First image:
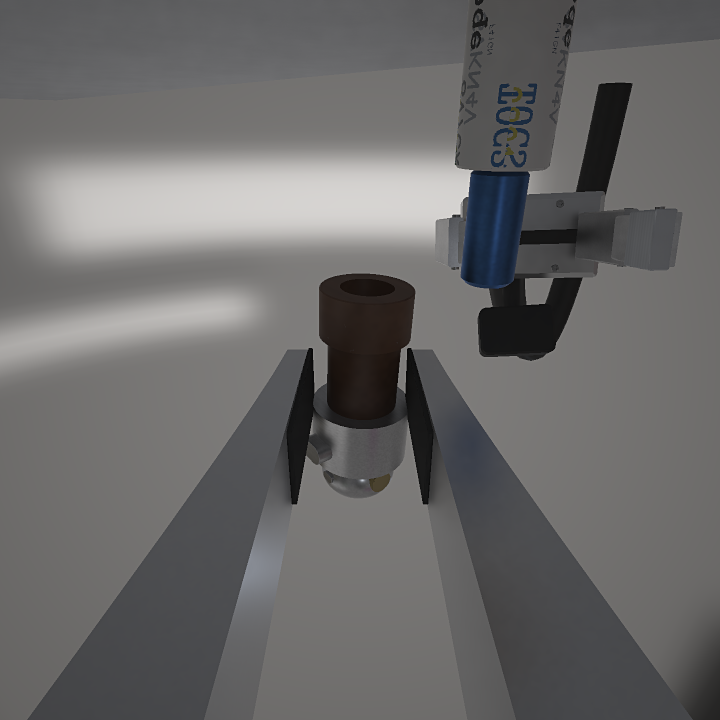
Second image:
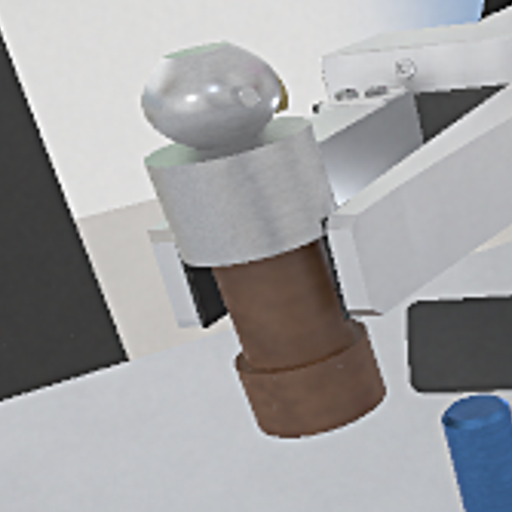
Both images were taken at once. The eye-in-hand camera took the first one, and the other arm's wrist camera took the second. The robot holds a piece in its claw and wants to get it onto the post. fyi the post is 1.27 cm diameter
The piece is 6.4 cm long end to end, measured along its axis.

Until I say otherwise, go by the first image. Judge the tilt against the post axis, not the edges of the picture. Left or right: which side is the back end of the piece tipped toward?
Left
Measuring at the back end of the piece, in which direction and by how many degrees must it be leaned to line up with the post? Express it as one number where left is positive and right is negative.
-2.5°
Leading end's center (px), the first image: [367, 287]
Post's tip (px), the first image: [486, 282]
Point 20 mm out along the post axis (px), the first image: [476, 354]
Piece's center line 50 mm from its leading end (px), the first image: [358, 448]
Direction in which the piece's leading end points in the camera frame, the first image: [0.04, -0.89, -0.46]
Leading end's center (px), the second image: [323, 407]
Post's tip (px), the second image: [474, 406]
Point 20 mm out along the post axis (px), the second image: [450, 304]
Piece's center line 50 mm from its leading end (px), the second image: [227, 138]
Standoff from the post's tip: 1.4 mm
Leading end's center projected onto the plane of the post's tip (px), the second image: [325, 414]
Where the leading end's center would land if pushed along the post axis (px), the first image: [367, 281]
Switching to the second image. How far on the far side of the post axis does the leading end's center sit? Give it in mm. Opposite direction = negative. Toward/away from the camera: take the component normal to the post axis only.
12.8
